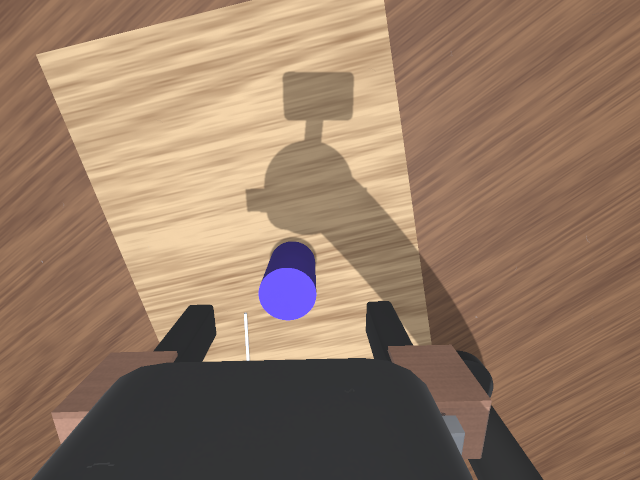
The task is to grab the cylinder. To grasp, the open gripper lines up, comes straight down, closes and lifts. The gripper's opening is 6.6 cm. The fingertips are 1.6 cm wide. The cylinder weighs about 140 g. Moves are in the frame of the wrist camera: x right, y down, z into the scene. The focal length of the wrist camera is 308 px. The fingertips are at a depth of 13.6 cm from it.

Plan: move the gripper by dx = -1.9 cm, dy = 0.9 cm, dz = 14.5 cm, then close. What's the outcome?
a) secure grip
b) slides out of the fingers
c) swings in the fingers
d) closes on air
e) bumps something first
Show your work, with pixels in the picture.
Open fingertips: [248, 288] and [321, 287]
Their height above the table: 6.6 cm
Way in: clear.
The fingers overlap it by 1.3 cm from their tips.
Width at the pads: 5.0 cm
Once gripped, the pads press on it head-on.
Weight: about 140 g
Center of mass: [290, 276], 0.1 cm horizontally from the middle of where it's gripped
The pads can hold that.
Answer: a

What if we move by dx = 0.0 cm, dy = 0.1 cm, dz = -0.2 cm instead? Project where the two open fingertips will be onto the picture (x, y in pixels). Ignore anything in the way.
[213, 323] and [366, 319]

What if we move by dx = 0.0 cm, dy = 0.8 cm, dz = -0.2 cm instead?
[214, 339] and [366, 336]

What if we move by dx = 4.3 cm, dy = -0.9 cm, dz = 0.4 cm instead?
[314, 297] and [460, 294]

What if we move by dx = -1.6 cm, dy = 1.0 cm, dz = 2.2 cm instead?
[198, 328] and [328, 325]

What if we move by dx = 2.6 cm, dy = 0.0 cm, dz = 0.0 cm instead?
[274, 319] and [424, 316]

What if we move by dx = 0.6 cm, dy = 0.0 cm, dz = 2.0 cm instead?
[241, 309] and [372, 307]

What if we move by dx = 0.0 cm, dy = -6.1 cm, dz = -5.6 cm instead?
[140, 137] and [398, 135]
